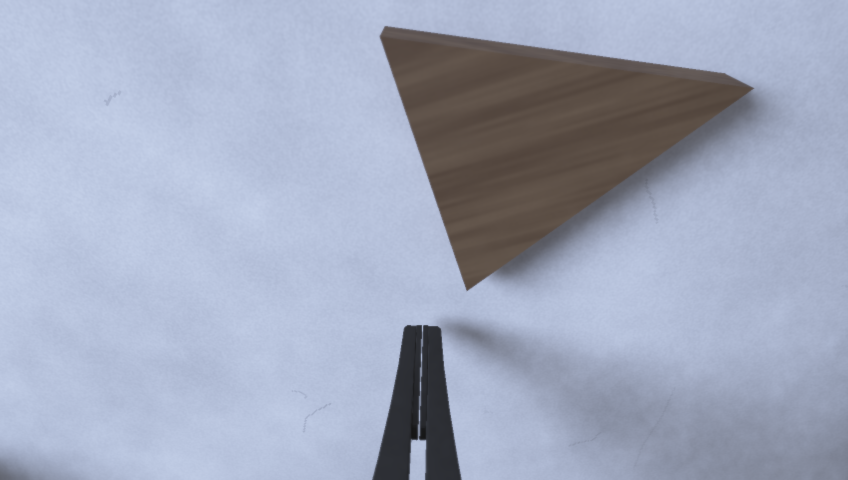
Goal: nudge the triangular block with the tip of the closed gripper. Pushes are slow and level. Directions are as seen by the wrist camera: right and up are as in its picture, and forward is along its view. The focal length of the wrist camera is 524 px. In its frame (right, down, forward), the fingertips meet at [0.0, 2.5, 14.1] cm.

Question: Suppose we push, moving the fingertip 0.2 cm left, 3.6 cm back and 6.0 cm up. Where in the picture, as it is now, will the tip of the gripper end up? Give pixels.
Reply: [412, 62]

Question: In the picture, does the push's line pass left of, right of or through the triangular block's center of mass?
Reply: Left of it

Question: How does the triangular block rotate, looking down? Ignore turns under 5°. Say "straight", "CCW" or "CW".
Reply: CW

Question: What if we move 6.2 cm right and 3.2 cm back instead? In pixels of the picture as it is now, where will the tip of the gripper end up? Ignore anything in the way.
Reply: [716, 357]

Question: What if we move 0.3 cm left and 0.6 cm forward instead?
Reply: [410, 327]

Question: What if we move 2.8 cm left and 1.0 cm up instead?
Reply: [320, 295]

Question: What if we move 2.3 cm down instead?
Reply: [422, 416]
